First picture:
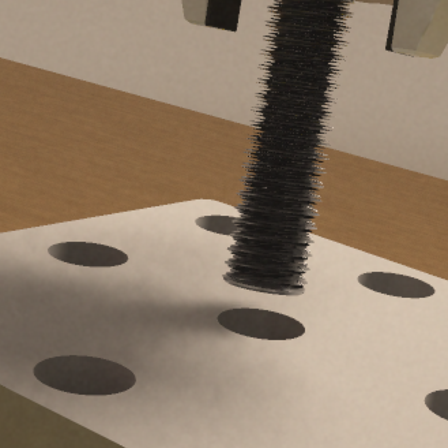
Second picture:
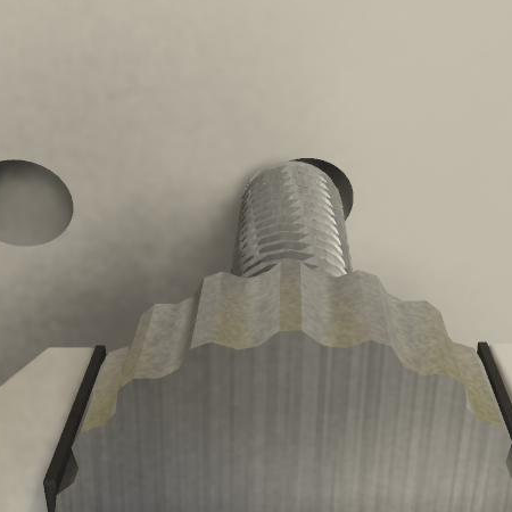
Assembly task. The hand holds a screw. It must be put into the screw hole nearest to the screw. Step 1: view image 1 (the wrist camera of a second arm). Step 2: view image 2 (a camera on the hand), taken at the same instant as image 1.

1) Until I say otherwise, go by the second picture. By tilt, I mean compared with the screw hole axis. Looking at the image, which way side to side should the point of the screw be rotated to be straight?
Left
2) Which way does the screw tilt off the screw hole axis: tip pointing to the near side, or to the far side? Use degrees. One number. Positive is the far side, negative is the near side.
9
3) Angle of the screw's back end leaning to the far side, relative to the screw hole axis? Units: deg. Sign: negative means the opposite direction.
-9
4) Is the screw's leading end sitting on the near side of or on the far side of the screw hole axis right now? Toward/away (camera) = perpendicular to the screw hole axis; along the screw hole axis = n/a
near side
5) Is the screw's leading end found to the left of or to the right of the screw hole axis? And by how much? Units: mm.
left, 2.7 mm
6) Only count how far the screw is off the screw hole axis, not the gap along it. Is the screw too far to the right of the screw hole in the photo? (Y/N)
N
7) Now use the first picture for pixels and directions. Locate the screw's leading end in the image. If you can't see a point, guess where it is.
[263, 287]
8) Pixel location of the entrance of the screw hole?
[261, 323]
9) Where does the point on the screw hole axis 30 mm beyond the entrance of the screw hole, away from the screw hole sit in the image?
[280, 197]
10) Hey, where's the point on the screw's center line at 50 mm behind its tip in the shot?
[300, 69]
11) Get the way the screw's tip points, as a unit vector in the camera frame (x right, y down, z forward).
[-0.16, 0.97, 0.16]
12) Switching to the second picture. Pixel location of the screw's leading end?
[291, 205]
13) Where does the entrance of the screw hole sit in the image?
[304, 201]
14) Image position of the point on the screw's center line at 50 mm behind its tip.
[292, 354]
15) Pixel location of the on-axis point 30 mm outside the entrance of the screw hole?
[320, 294]
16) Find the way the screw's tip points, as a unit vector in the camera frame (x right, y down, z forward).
[-0.01, -0.38, 0.92]
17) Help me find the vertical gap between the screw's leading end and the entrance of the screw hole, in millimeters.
7.2 mm
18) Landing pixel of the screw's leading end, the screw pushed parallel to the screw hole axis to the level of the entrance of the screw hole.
[288, 186]
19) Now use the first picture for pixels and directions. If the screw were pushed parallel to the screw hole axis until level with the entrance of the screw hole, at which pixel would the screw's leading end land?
[259, 316]
